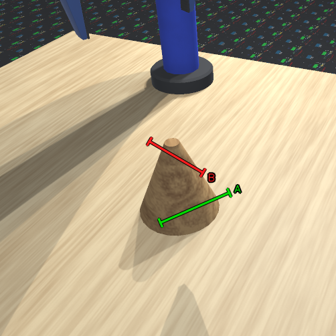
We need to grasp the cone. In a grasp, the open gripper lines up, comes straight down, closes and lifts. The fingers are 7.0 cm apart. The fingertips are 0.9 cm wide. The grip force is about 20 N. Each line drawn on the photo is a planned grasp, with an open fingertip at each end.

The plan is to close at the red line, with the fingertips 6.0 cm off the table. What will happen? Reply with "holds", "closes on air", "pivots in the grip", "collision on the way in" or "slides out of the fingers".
holds
